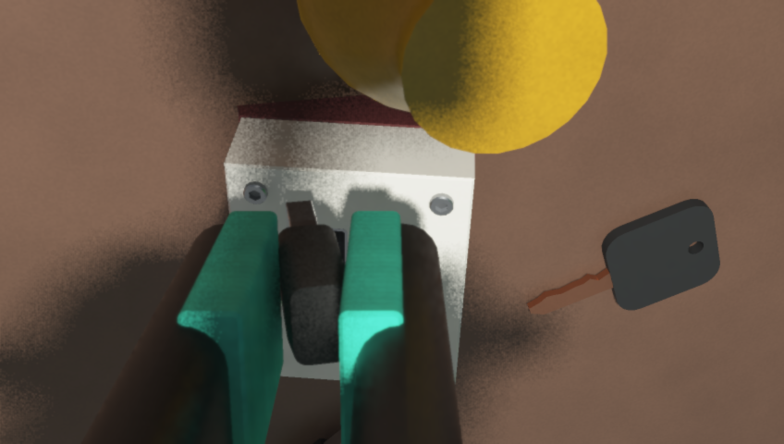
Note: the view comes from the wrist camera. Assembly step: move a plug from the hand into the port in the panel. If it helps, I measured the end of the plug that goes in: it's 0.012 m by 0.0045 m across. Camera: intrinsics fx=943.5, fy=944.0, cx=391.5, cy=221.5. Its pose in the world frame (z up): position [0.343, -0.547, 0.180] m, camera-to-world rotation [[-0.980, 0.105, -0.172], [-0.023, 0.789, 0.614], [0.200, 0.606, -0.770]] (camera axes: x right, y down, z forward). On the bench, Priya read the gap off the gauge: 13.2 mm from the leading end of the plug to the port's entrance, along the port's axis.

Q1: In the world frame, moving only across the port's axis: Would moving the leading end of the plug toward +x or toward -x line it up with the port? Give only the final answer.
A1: -x

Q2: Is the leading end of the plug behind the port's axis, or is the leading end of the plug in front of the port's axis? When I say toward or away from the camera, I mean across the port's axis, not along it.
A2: In front

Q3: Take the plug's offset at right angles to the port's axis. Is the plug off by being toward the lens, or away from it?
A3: Toward the lens, 14.8 mm.

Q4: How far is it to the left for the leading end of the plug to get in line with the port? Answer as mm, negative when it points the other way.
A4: -6.4

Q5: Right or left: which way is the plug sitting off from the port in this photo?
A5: left

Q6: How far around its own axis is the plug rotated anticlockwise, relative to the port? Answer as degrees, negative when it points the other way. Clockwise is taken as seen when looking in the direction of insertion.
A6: 1

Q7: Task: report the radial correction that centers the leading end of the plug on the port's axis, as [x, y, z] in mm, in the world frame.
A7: [-3.4, 15.7, 1.0]

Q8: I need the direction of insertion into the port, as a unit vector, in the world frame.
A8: [-0.27, 0.00, -0.96]

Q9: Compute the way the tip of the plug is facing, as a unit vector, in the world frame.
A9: [-0.02, 0.23, -0.97]

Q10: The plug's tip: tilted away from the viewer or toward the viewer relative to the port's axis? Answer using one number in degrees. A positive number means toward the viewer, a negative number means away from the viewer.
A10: -16

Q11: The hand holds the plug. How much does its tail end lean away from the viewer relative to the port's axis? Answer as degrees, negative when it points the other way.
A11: -16

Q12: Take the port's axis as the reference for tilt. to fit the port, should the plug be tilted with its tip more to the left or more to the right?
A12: right

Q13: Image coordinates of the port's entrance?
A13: (332, 256)

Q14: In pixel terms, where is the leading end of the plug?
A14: (300, 233)

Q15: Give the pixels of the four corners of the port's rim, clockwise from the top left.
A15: (318, 229), (344, 231), (345, 281), (320, 279)

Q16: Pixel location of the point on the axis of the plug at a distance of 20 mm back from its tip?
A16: (312, 288)

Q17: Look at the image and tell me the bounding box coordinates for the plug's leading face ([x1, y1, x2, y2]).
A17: [285, 199, 315, 266]

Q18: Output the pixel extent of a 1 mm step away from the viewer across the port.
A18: 4.0

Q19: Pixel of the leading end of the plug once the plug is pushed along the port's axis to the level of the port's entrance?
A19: (311, 187)
